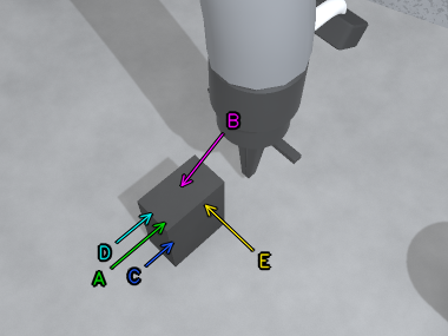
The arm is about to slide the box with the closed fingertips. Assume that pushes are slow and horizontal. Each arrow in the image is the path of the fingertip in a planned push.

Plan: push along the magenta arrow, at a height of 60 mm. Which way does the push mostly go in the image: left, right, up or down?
down

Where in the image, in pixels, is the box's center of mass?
[184, 213]

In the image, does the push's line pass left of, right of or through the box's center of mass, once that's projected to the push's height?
Left of it

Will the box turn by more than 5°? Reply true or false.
true
